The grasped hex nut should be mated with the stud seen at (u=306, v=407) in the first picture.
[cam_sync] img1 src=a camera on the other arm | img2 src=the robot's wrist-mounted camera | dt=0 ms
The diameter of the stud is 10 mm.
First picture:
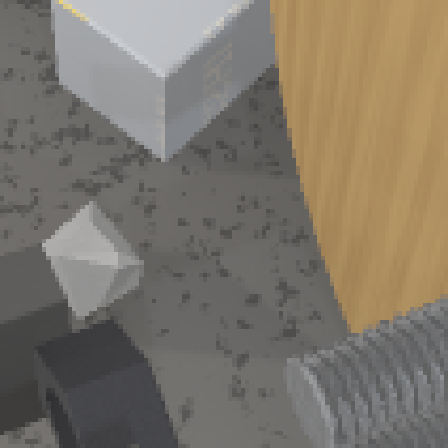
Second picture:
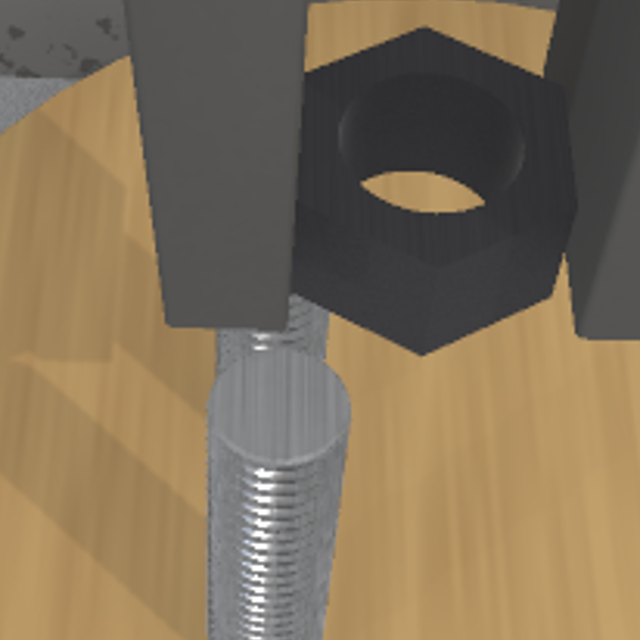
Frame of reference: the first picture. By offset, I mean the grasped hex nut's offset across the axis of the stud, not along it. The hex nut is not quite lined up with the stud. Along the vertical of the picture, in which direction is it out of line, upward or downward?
Upward
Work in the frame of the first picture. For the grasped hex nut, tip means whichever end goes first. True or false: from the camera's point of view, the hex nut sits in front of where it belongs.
False
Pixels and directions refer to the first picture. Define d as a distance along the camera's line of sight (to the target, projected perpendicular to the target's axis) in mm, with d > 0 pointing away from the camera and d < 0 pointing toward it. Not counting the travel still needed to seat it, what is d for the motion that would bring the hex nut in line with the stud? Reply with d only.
-6
